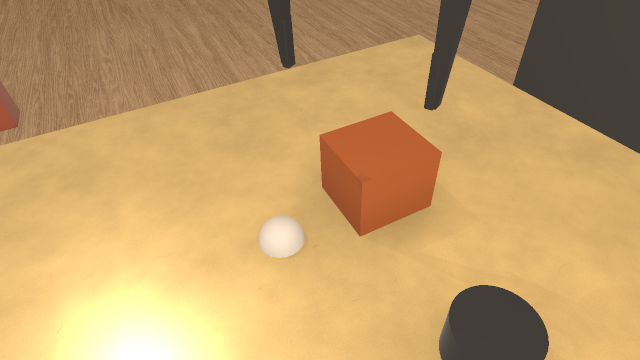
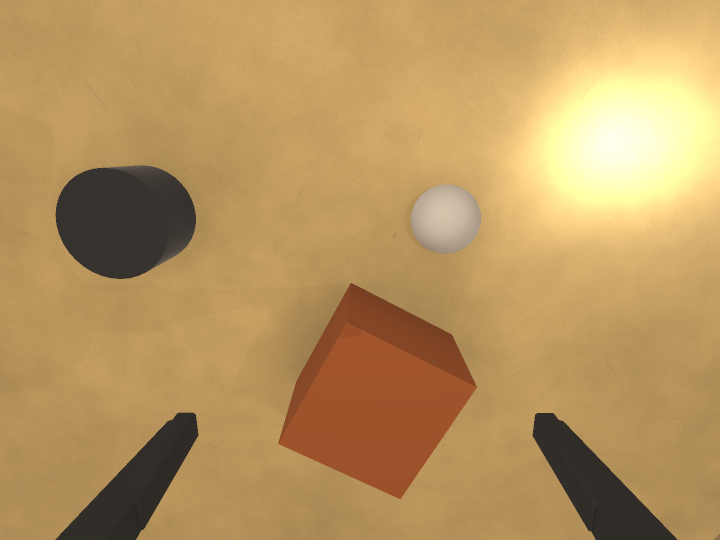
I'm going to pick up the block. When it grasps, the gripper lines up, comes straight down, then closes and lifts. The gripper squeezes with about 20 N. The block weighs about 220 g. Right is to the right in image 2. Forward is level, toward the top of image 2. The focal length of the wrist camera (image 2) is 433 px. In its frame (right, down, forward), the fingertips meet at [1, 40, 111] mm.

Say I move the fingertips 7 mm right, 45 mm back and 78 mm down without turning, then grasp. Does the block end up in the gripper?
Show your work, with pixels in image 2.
Open fingertips: [284, 405] and [473, 405]
Their height above the table: 52 mm
Way in: clear.
The fingers overlap it by 5 mm from their tips.
Width at the pads: 75 mm
Once gripped, the pads press on it about 25° from head-on.
Weight: about 220 g
Center of mass: [373, 383], 3 mm horizontally from the middle of where it's gripped
The pads can hold that.
Answer: Yes

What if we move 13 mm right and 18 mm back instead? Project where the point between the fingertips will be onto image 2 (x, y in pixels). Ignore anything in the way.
[412, 482]
